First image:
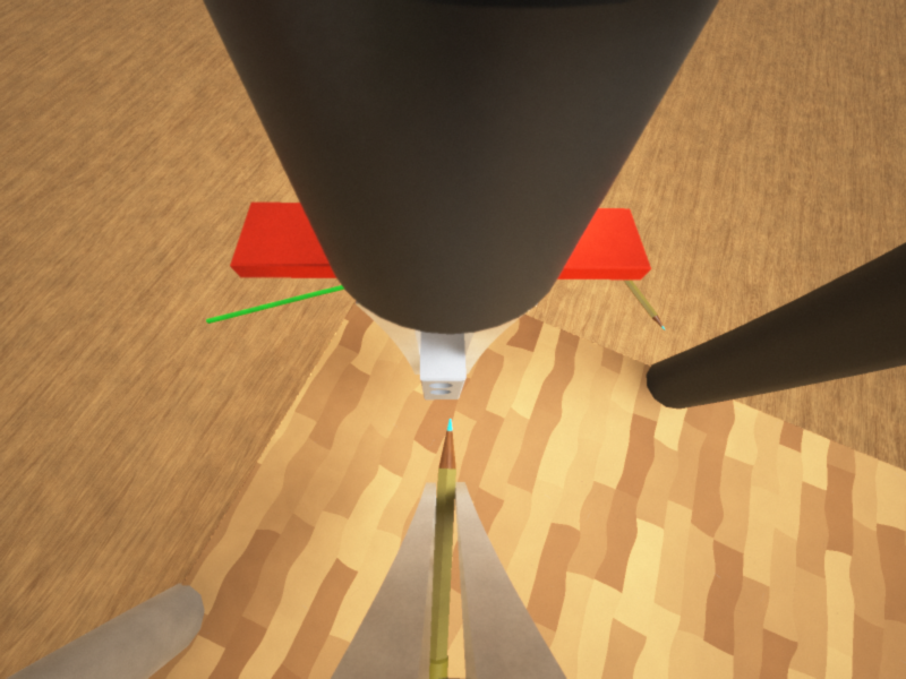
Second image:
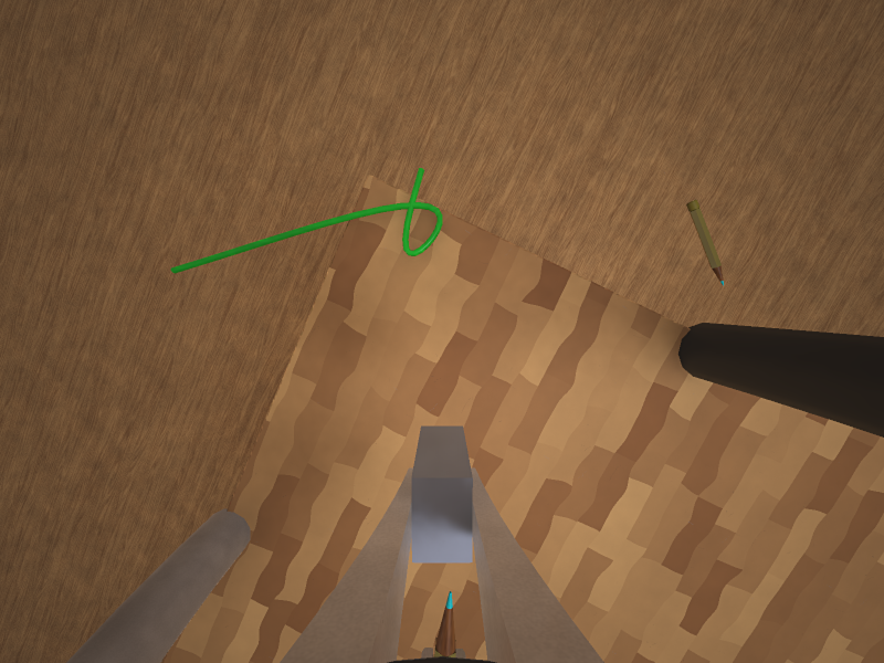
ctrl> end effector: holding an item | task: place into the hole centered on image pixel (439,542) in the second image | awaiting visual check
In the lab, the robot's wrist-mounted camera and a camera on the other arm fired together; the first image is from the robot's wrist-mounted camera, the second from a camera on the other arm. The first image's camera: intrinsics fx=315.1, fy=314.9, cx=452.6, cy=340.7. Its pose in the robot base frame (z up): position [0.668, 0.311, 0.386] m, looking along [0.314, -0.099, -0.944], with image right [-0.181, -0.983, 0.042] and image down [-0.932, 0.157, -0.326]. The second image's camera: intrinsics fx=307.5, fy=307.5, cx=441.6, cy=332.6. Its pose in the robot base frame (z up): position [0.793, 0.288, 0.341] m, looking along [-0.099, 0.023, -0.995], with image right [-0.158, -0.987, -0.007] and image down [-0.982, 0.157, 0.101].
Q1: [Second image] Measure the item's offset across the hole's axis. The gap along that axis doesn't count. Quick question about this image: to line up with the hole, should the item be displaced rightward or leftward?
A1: It should be displaced leftward.
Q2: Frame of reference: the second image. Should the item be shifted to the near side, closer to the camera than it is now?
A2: No
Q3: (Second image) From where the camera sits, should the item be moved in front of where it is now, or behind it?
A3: behind
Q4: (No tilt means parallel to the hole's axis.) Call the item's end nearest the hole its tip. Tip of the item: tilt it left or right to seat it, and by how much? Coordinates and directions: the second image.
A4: Left by 5°
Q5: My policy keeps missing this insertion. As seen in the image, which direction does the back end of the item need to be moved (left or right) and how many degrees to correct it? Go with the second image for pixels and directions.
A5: Right, 5 degrees
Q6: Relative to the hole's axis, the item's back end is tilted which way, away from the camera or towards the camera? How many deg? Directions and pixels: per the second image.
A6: towards, 1 deg
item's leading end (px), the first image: (450, 418)
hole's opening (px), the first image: (440, 385)
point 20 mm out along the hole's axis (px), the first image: (441, 426)
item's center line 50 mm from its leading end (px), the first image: (443, 540)
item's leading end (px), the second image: (450, 592)
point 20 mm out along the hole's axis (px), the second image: (439, 588)
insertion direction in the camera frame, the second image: [0.00, -1.00, -0.07]
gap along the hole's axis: 17.3 mm
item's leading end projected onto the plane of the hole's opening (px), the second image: (450, 550)
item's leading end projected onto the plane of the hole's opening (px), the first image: (449, 383)
